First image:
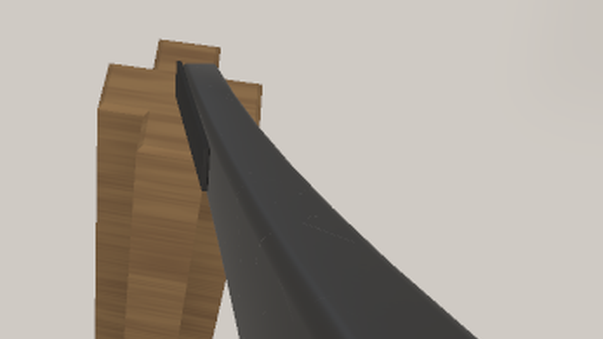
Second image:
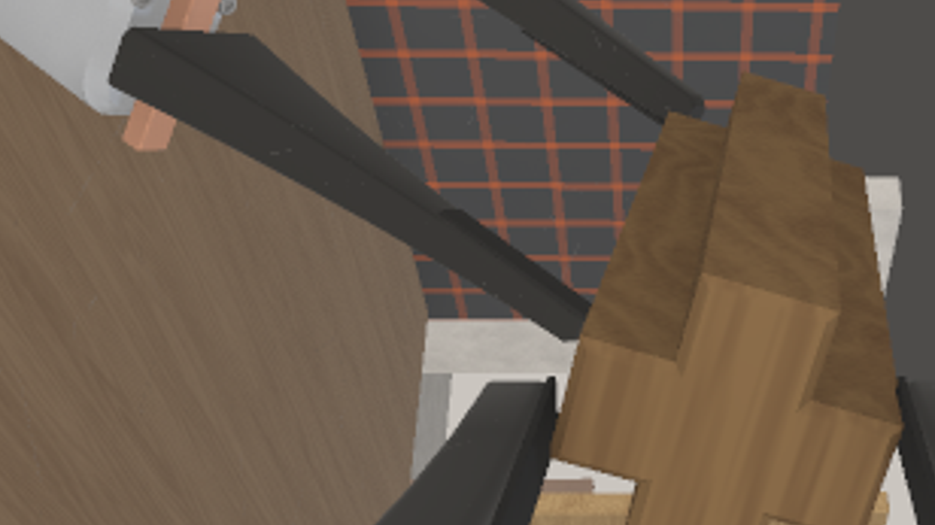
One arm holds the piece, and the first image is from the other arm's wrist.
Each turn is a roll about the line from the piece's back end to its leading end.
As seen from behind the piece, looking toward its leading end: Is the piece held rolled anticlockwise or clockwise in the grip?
Clockwise
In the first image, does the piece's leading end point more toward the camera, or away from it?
Toward
